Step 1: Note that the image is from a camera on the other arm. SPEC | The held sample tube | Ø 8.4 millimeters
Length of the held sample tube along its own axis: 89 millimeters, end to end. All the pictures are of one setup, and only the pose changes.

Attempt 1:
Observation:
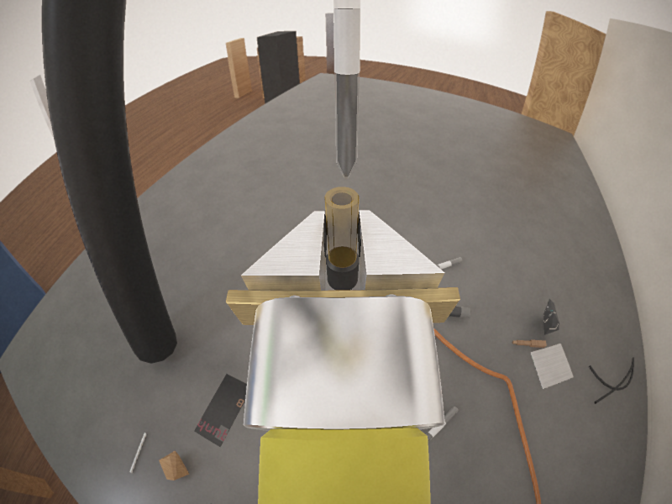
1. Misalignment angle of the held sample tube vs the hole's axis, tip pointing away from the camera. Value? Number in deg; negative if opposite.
-2

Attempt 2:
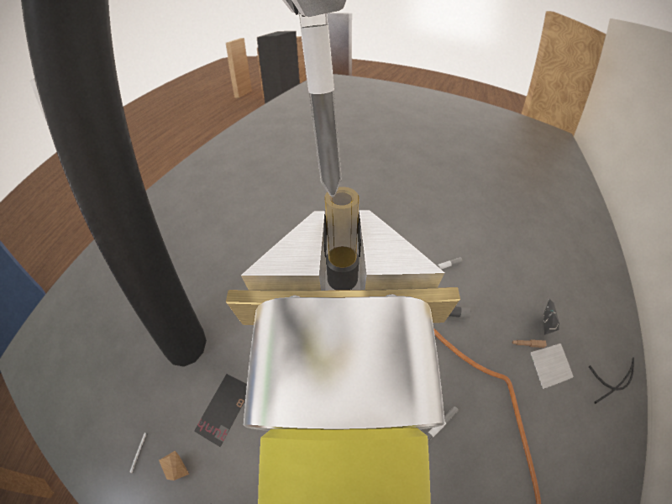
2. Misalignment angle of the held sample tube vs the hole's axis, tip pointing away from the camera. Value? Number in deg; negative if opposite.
-3

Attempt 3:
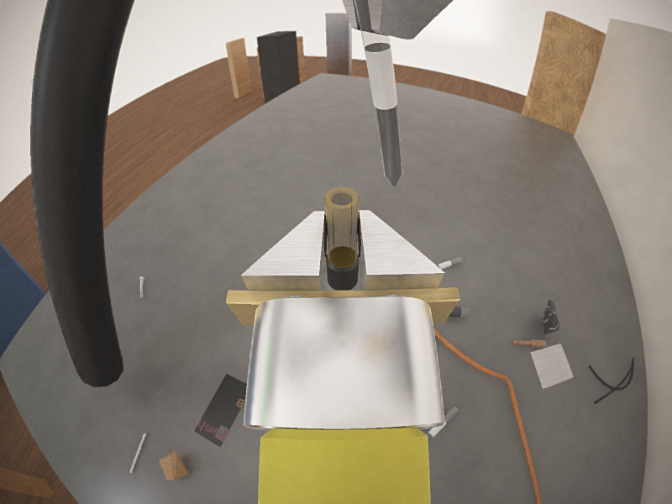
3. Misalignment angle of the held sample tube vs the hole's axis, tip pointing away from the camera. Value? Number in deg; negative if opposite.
+10

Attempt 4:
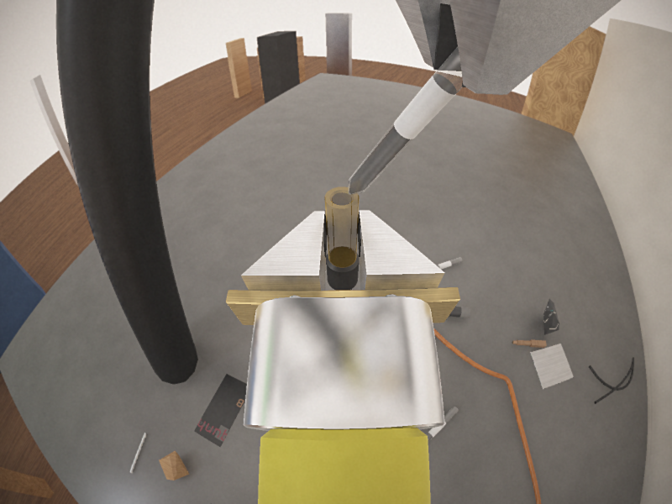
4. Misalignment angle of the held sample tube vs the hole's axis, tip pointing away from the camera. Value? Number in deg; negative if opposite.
+19

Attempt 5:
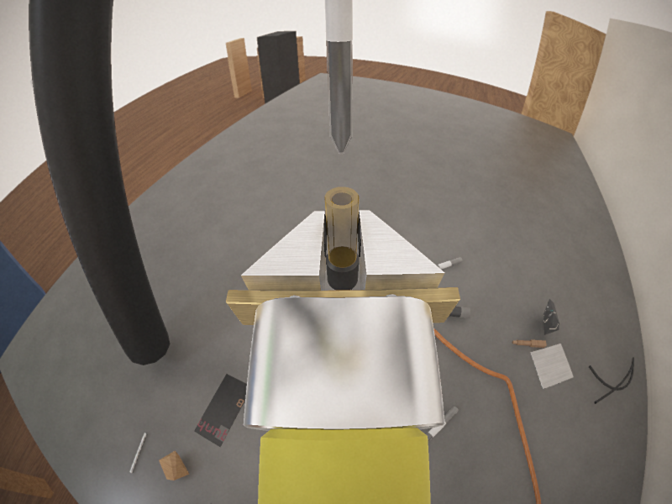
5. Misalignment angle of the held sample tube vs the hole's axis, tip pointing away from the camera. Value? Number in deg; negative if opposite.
0

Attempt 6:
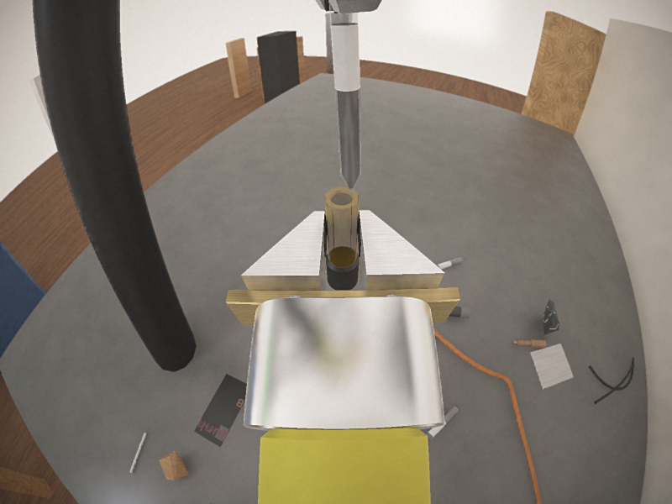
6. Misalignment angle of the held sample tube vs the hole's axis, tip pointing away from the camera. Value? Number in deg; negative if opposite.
0

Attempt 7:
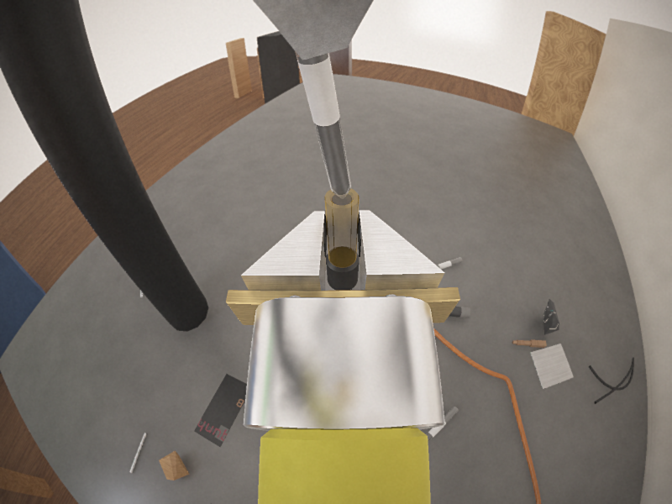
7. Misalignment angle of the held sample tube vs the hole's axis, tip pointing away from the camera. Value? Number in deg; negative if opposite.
+15

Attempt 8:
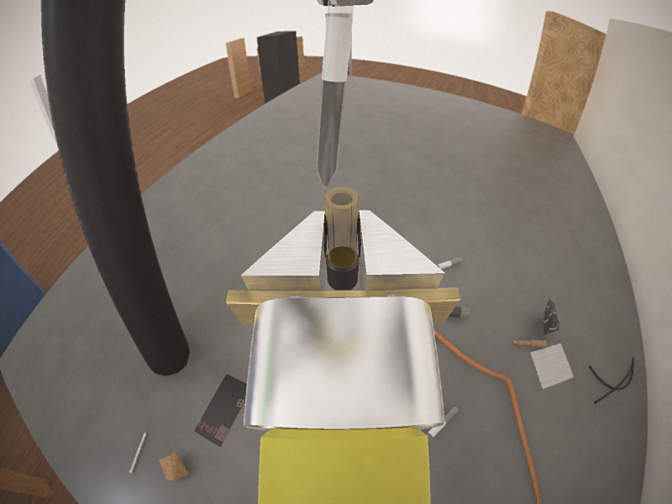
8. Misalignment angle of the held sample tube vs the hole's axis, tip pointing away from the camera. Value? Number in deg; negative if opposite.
-6
